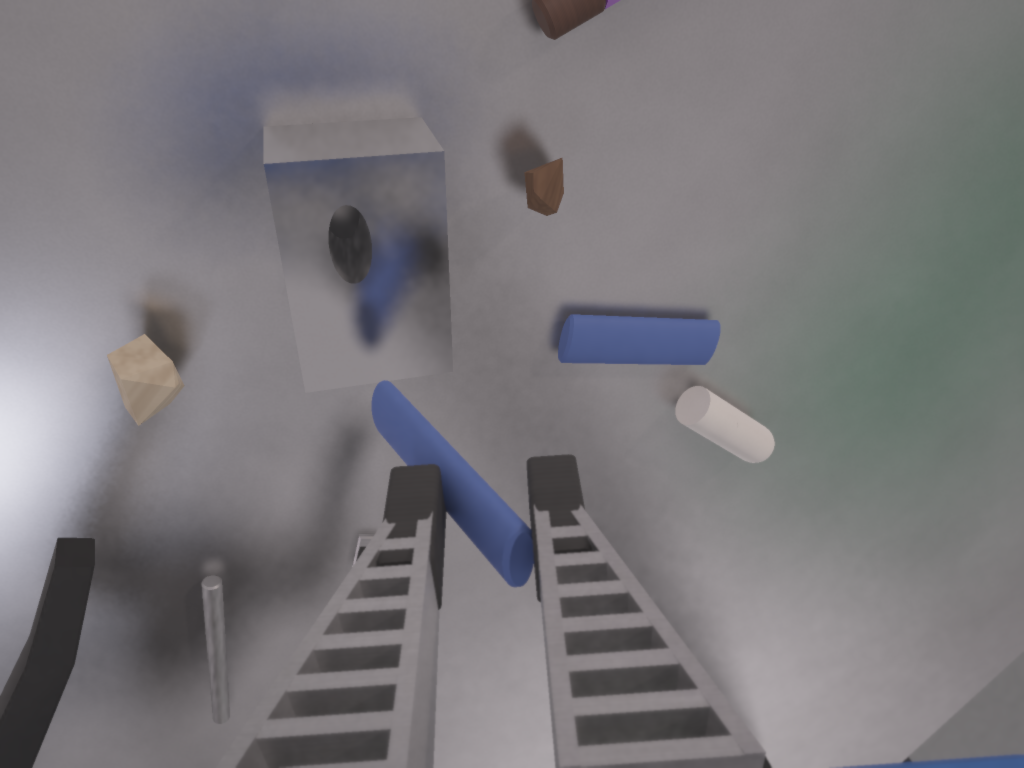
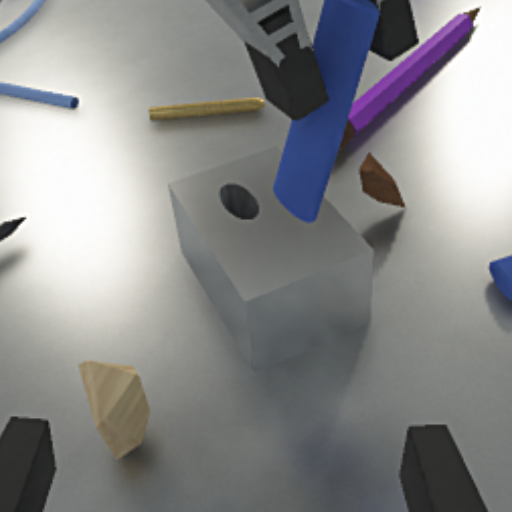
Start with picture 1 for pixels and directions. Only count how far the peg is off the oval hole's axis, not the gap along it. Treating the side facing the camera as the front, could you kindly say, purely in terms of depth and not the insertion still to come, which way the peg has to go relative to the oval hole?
Toward the front
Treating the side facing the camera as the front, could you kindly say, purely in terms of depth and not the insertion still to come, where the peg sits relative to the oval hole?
Behind it
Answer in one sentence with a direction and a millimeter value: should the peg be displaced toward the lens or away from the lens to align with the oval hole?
It should be displaced 31.6 mm toward the lens.
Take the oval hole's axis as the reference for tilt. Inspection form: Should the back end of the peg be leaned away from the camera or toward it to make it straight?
The back end should be leaned 4° toward the camera.
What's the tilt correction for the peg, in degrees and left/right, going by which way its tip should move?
19° right
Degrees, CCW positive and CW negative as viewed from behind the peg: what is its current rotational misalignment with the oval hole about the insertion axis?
4°
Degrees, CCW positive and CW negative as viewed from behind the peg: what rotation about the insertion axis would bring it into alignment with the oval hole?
-4°
